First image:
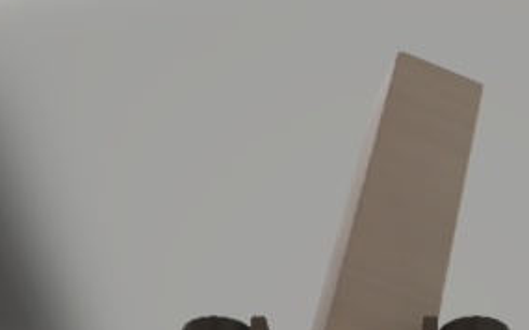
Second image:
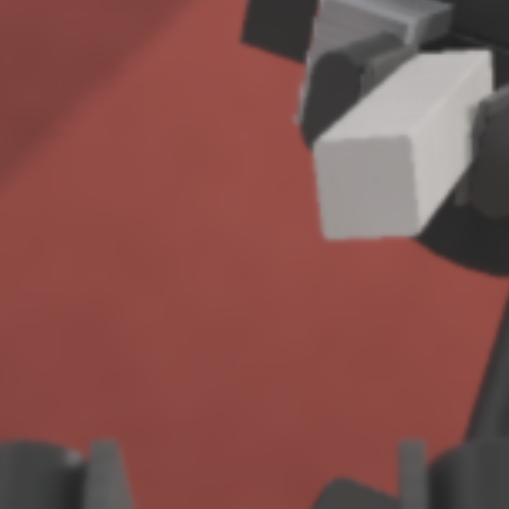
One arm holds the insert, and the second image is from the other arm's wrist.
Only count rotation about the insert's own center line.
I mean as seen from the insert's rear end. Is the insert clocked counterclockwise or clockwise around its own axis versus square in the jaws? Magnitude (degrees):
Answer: 20° clockwise
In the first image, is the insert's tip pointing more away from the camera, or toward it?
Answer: Away
